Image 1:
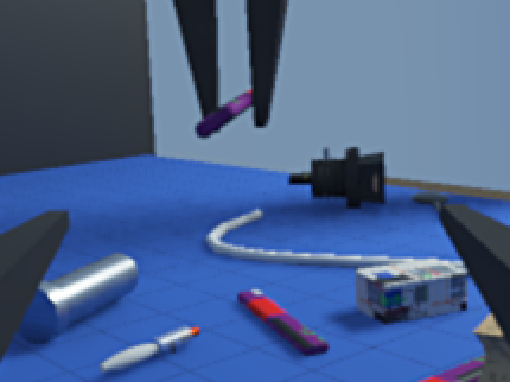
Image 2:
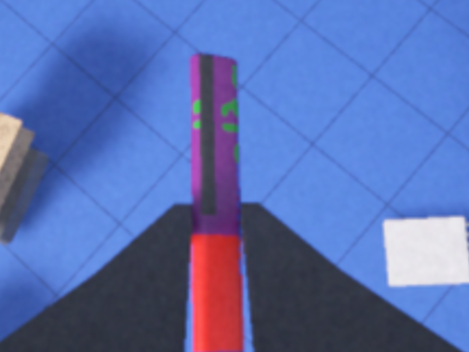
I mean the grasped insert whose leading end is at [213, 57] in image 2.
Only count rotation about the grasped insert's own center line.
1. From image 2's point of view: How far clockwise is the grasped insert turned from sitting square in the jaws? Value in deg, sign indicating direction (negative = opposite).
28.5
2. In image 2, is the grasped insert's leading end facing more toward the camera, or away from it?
Away
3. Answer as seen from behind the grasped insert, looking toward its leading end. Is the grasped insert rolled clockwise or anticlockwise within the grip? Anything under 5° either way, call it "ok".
Clockwise
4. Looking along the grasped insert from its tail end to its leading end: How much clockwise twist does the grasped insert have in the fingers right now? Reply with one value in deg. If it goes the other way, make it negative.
28.5
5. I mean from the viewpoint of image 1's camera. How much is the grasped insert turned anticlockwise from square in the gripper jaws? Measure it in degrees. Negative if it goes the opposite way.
28.5
